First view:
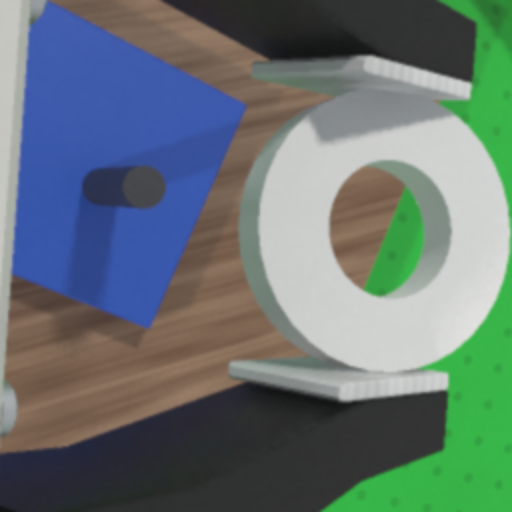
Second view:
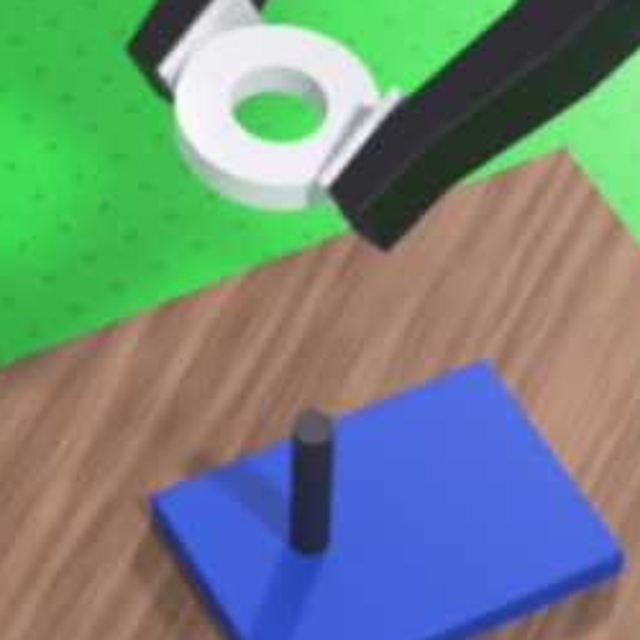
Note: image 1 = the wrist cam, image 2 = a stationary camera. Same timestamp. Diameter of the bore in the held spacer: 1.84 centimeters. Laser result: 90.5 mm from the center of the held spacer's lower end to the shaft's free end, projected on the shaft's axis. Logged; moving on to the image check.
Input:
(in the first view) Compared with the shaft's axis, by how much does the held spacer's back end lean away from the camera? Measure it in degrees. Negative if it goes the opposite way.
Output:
1

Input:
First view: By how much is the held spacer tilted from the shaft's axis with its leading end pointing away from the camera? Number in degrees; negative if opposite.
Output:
-1

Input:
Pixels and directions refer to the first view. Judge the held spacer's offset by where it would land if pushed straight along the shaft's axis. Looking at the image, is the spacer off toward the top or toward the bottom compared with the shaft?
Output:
It's off toward the bottom of the image.

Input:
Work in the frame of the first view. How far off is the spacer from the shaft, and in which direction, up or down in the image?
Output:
5.7 mm down

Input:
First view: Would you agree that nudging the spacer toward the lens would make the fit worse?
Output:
No

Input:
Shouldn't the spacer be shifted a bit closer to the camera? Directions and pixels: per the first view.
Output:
Yes
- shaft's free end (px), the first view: x=144, y=187
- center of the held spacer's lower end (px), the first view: x=366, y=232
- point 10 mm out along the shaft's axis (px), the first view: x=157, y=187
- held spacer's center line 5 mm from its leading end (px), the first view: x=383, y=230
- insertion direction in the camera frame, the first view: [-0.47, -0.05, 0.88]
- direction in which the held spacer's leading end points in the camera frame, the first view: [-0.48, 0.04, 0.88]
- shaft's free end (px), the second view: x=313, y=426
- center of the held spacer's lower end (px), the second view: x=275, y=130
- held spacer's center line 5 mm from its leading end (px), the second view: x=277, y=112
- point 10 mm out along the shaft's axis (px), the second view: x=314, y=396
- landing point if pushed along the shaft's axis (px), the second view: x=270, y=432
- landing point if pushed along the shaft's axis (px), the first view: x=176, y=215
